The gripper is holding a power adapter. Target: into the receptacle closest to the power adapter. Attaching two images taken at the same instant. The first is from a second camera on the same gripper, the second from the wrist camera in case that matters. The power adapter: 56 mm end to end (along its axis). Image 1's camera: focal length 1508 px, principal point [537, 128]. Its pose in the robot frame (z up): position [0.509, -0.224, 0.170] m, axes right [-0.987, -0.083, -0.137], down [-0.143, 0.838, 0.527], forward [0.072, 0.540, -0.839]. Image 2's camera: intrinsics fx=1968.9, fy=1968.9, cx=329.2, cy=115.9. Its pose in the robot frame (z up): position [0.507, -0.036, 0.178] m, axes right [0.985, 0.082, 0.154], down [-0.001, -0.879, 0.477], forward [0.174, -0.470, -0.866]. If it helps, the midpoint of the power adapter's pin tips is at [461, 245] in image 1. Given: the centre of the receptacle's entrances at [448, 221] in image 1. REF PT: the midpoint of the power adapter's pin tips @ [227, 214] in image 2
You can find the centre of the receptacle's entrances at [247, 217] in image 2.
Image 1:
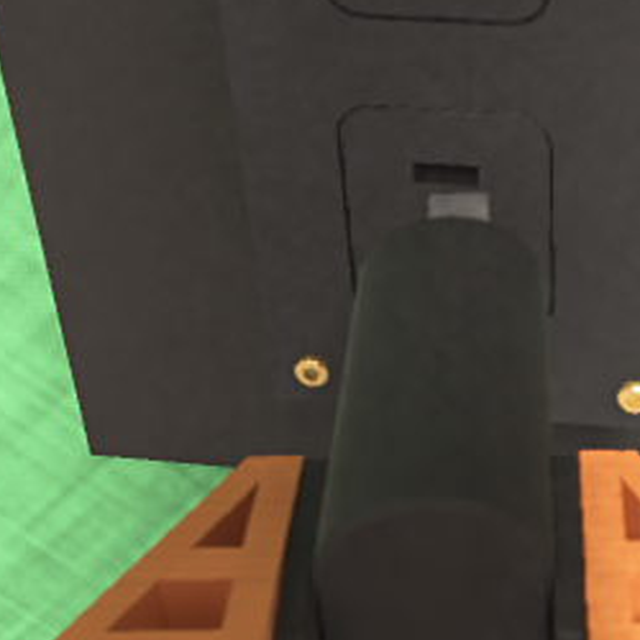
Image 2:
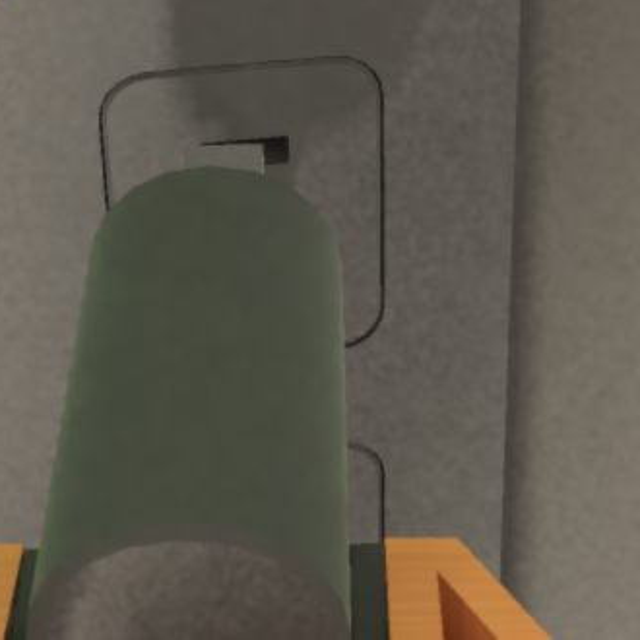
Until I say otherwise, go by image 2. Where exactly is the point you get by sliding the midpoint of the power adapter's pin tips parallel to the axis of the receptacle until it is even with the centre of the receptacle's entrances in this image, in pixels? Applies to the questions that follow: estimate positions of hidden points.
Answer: [225, 202]
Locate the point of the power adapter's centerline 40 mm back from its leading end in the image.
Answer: [206, 546]
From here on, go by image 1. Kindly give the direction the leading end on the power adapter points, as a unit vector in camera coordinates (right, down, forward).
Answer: [-0.01, -0.51, 0.86]
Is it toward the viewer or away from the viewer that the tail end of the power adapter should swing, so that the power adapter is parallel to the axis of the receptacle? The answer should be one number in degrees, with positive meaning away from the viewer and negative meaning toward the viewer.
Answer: +4
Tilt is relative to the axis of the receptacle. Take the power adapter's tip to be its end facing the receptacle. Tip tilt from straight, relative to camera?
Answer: 4° away from the camera.
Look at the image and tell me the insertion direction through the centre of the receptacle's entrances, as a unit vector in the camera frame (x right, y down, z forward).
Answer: [0.14, -0.53, 0.84]
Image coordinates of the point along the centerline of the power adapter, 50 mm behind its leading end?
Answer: [440, 592]
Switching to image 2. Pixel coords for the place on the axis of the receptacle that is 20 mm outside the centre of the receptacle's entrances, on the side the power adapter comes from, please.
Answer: [278, 354]
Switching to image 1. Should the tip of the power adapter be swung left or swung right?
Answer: It should be swung right.
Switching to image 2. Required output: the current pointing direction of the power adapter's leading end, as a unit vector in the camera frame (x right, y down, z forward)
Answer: [-0.01, -0.51, 0.86]
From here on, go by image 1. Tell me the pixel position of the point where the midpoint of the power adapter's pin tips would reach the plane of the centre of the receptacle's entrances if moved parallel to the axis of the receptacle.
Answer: [464, 235]
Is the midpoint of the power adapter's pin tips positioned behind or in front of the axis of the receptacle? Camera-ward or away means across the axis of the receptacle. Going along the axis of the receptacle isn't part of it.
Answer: behind
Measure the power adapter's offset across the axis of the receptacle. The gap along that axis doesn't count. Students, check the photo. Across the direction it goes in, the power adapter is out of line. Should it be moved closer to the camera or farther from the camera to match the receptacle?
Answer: Closer
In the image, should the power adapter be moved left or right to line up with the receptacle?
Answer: Left
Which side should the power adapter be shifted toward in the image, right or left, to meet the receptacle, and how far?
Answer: Left, 2.2 mm
